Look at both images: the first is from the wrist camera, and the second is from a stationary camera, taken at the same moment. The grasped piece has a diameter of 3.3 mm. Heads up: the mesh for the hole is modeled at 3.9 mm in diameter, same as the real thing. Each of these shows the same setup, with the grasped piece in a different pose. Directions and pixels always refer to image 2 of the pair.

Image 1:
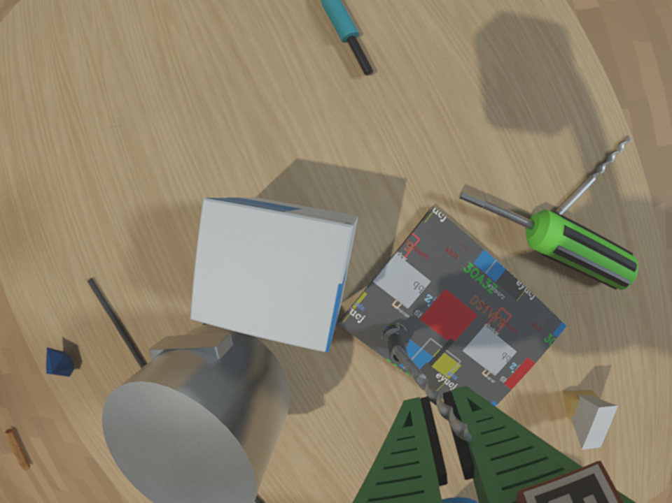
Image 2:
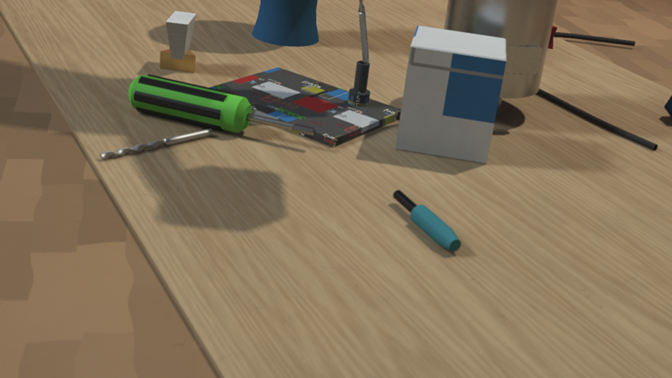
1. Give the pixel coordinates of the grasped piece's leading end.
[365, 61]

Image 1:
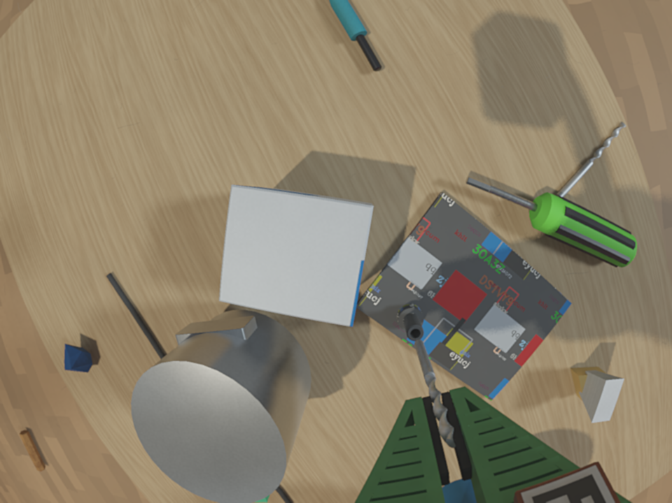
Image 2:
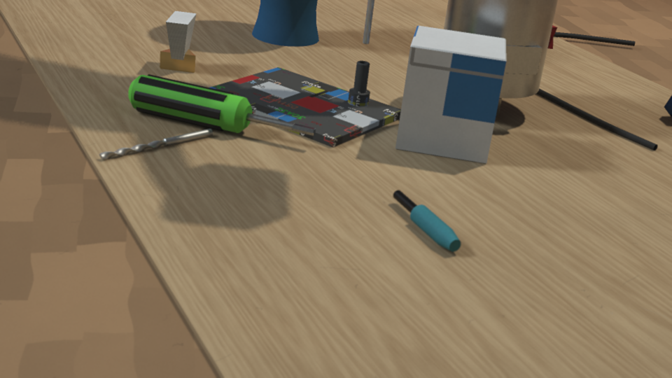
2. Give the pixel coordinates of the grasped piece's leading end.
[365, 43]

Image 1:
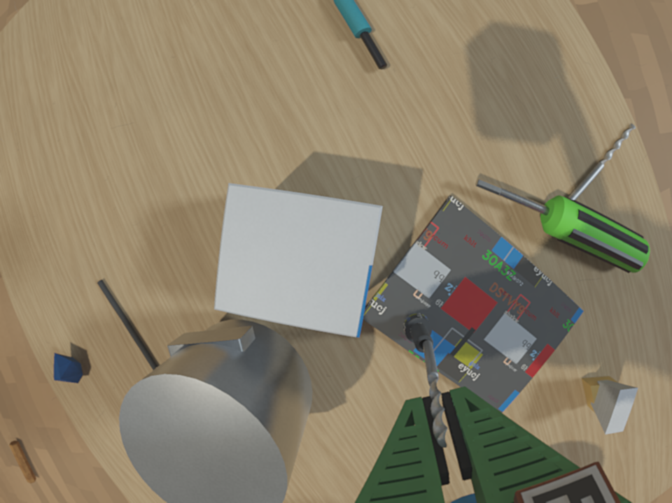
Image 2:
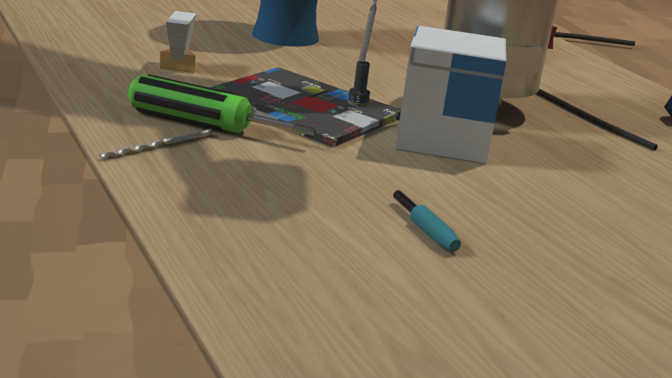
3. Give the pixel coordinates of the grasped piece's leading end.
[361, 61]

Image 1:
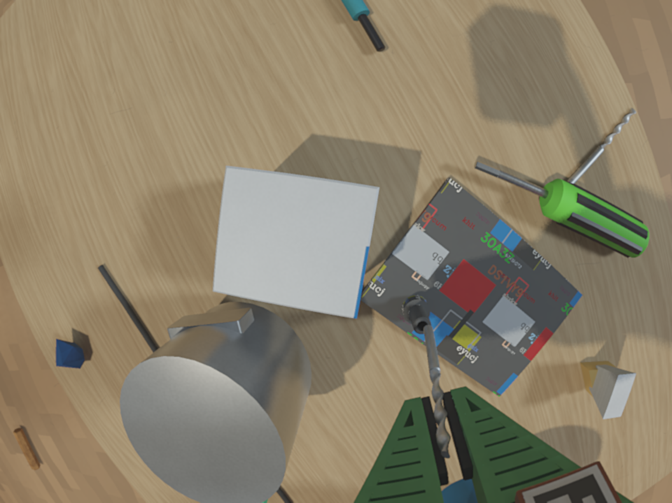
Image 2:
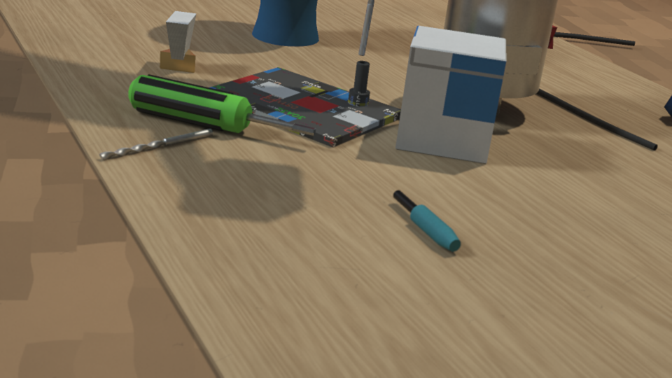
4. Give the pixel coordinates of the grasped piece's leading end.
[361, 55]

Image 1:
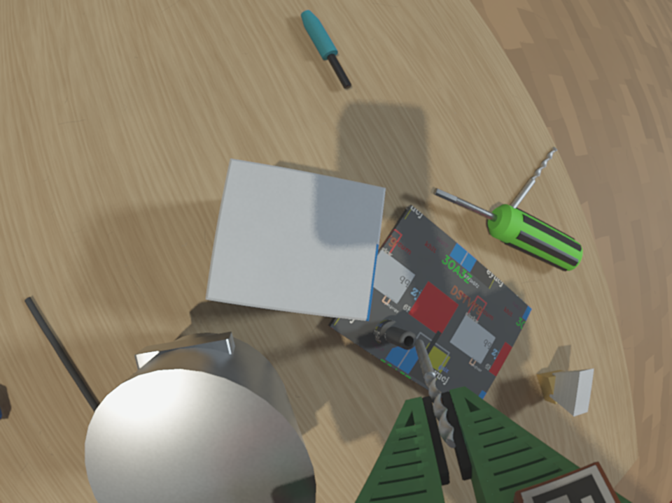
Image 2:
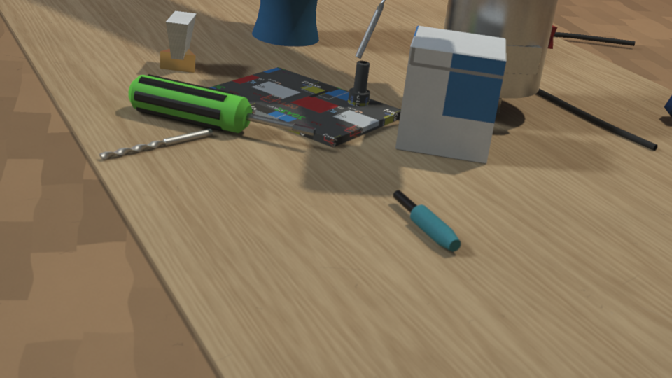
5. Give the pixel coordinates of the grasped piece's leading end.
[357, 57]
